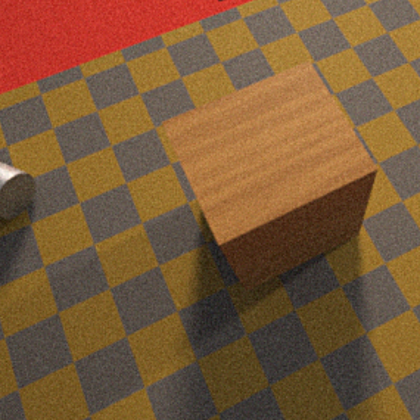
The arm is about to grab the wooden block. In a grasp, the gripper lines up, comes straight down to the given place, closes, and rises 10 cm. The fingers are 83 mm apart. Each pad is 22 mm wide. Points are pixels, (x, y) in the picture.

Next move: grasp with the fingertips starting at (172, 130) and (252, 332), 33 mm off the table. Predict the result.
It's held firmly, and lifts cleanly.
